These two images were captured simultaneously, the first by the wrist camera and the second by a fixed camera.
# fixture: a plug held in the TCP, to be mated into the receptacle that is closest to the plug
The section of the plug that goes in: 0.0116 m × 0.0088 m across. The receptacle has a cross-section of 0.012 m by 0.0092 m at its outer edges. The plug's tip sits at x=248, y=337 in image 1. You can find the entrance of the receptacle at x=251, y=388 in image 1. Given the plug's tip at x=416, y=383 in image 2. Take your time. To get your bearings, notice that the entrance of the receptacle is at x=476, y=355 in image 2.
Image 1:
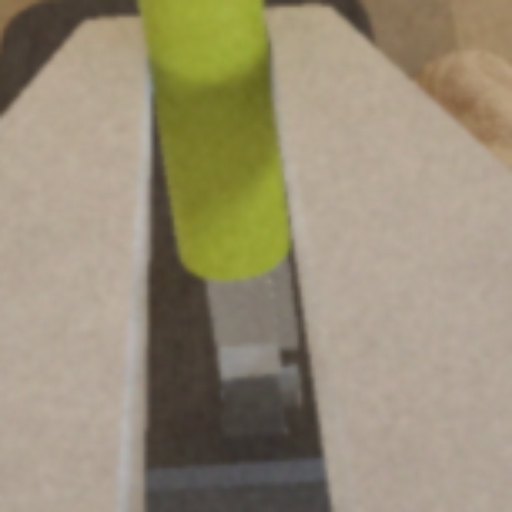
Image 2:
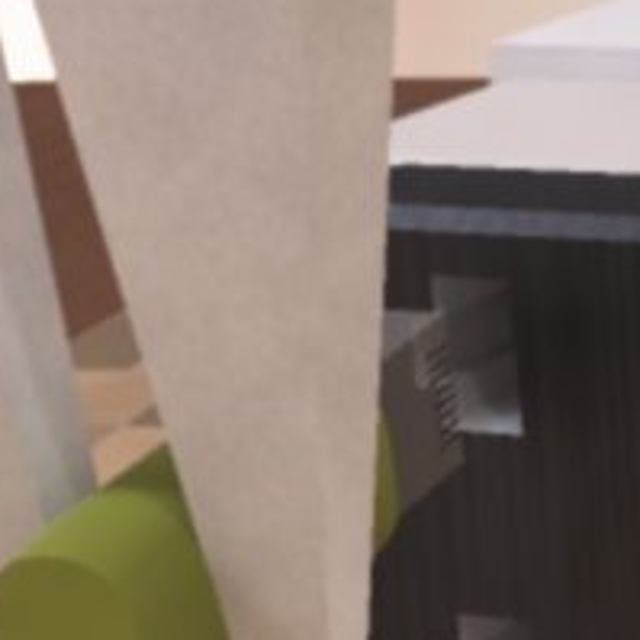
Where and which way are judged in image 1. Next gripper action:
Swing the plug's back end 4° right and 6° closer to the camera, pivoting on its leading end. Then push it straight in.
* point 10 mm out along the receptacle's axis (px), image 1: x=248, y=331
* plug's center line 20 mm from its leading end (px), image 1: x=228, y=196
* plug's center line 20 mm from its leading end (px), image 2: x=289, y=484
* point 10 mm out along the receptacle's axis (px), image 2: x=409, y=387
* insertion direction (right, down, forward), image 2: [0.44, -0.29, 0.85]
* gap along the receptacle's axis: 0.0089 m
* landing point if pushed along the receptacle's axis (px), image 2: x=476, y=355
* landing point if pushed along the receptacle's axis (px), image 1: x=251, y=388
